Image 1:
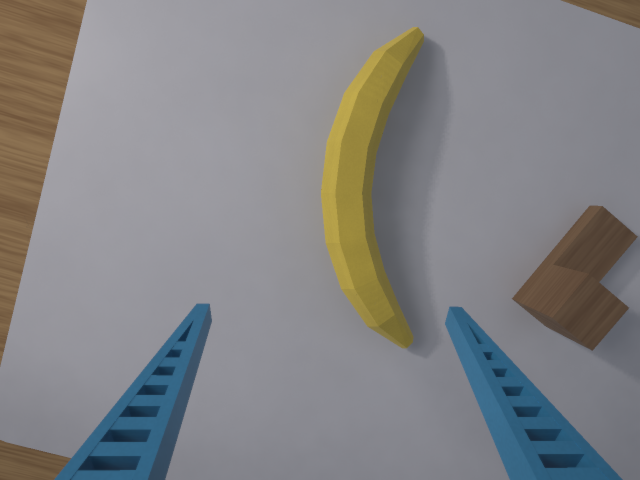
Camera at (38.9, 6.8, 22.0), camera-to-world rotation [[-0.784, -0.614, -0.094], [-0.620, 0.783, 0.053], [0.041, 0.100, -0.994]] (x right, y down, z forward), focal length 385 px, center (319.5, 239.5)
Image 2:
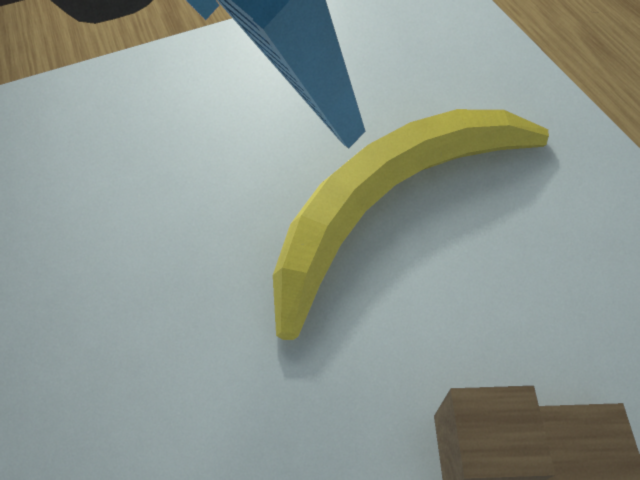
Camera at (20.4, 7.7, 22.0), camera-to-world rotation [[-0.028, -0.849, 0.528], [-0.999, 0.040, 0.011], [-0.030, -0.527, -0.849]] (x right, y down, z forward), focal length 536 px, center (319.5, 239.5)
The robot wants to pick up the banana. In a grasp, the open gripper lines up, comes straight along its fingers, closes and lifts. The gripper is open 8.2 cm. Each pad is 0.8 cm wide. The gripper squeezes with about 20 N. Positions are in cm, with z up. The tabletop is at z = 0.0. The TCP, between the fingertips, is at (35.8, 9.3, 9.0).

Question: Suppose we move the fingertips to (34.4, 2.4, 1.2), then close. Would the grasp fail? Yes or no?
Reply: Yes

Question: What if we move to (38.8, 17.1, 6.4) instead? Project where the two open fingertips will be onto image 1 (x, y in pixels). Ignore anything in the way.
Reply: (51, 397) and (252, 398)

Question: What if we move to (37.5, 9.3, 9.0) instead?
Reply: (169, 282) and (409, 285)

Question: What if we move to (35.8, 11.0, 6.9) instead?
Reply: (196, 331) and (400, 333)

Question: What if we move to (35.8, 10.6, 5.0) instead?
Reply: (214, 309) and (396, 311)

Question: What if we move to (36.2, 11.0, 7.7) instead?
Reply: (181, 332) and (396, 334)

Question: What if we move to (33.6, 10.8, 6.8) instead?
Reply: (245, 358) and (443, 359)

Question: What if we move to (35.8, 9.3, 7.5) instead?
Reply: (219, 302) and (431, 305)

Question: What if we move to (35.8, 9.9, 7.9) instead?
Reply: (207, 317) and (424, 319)
